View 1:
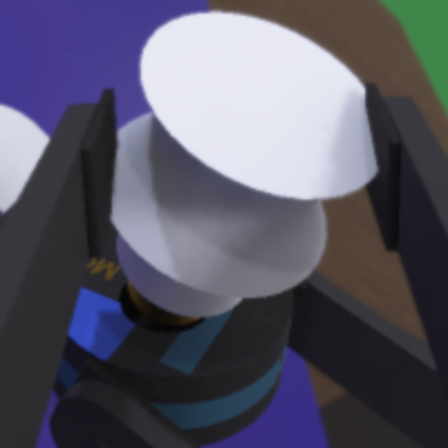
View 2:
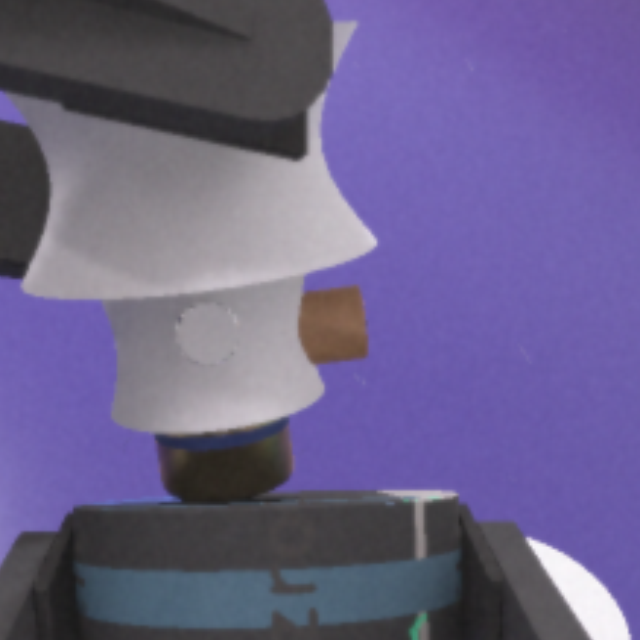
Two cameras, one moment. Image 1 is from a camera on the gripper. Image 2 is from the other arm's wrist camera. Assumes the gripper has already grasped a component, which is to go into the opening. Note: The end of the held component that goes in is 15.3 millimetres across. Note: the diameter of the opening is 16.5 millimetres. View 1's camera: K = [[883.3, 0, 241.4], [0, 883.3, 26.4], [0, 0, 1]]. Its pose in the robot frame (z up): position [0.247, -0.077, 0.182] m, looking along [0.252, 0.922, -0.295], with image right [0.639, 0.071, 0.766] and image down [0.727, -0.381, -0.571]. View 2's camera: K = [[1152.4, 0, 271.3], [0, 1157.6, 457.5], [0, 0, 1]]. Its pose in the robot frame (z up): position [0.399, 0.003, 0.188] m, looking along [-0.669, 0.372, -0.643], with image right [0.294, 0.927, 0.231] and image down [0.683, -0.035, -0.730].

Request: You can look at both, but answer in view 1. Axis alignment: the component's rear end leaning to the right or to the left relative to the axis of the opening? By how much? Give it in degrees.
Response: 14 deg right

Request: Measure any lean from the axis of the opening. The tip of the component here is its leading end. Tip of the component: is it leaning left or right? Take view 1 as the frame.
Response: Left.

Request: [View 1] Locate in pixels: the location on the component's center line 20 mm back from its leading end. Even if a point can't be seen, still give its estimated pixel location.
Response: (205, 215)

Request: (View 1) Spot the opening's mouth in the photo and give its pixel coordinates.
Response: (166, 299)

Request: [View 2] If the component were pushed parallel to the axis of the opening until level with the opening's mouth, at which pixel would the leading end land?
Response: (229, 500)

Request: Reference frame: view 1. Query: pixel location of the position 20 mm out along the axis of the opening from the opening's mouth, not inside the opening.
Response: (176, 205)

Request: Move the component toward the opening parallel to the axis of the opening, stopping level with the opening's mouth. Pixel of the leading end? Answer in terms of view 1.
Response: (166, 299)

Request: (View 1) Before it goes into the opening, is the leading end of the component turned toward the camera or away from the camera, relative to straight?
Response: away

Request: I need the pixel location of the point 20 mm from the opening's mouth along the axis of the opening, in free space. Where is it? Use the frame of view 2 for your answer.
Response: (222, 326)

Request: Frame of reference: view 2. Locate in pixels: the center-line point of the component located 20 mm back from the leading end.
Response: (205, 307)

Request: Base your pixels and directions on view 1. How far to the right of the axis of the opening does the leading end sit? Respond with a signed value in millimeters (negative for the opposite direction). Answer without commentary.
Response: 0.2

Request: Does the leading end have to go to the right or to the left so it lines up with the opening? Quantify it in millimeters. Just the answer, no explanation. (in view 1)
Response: 0.2 mm left

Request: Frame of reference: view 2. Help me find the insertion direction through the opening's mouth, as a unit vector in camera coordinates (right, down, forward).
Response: [0.03, 1.00, 0.01]

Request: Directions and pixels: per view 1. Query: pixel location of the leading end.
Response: (168, 288)

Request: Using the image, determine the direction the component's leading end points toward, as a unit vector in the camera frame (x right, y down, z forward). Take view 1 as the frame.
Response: [-0.35, 0.76, 0.55]

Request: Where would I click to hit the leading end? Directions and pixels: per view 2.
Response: (228, 479)

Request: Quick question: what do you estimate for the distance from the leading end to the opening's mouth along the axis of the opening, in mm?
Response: 2.5

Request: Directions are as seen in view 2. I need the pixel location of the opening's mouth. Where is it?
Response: (228, 500)
